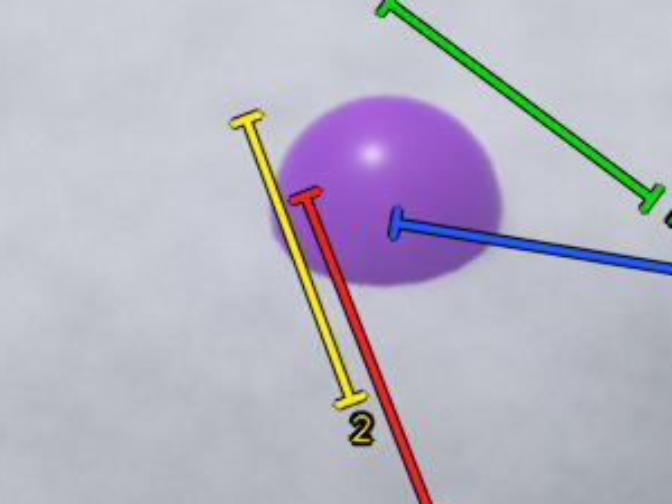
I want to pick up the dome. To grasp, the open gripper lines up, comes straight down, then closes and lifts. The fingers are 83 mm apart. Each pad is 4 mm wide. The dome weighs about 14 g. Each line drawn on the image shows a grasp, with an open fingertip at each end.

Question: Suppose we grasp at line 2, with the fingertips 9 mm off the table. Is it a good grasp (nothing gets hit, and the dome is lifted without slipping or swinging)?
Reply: No
